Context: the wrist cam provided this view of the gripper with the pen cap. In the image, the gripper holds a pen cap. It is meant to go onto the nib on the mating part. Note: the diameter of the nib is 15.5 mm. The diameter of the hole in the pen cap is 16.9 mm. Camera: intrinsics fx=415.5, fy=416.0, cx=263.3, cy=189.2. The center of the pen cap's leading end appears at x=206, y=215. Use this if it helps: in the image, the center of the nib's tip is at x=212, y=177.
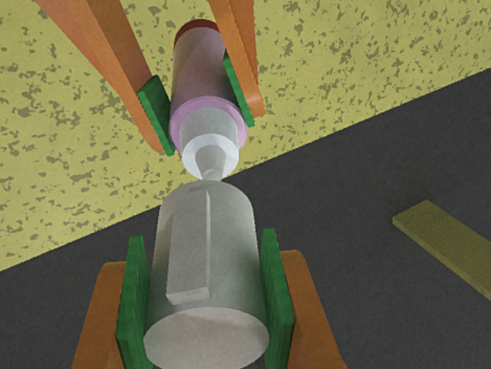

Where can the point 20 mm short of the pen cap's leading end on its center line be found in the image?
x=207, y=292

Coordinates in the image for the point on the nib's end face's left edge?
x=202, y=177

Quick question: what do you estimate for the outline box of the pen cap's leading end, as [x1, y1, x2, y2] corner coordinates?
[159, 178, 252, 247]

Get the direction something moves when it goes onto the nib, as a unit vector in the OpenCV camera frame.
[-0.14, -0.63, 0.77]

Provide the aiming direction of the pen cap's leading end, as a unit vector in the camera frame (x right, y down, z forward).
[-0.11, -0.63, 0.77]

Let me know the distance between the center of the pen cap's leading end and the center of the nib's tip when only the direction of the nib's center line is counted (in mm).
12

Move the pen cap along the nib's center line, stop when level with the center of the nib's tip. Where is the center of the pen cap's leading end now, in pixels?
x=205, y=181

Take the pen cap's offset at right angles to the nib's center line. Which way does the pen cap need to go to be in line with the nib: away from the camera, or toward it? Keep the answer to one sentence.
It needs to go toward the camera.

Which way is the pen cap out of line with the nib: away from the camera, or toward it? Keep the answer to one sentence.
It is out of line away from the camera.
